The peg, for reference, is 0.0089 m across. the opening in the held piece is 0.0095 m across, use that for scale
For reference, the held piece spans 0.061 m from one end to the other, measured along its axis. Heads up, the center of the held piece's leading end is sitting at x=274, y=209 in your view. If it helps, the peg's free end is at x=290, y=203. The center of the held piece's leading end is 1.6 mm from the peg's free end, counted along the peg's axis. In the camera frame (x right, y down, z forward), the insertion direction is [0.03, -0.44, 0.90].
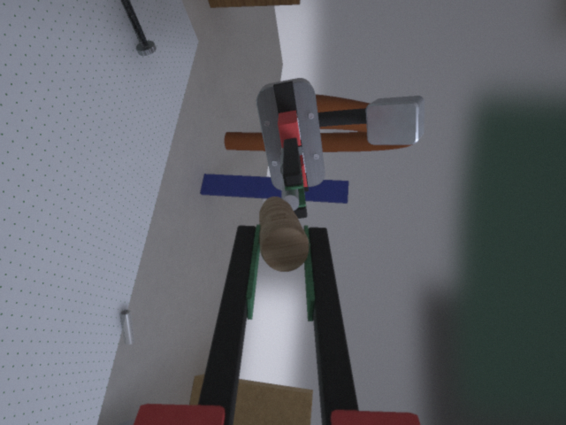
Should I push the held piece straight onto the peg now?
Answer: Not yet. Tilt the held piece's rear end 4.9° left and 12.7° to the far side, pivoting on its leading end. Shift the held piece 7.8 mm right and 2.7 mm to the near side. Then guide it straight on.
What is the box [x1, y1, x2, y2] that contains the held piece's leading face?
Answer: [261, 196, 287, 221]
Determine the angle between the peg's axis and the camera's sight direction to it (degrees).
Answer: 24.6°
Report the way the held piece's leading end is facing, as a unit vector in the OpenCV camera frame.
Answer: [-0.06, -0.23, 0.97]
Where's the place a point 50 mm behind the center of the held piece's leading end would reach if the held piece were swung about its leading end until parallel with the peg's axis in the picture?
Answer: x=270, y=267
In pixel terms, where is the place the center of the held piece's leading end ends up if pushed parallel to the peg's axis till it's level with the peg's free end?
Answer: x=274, y=207
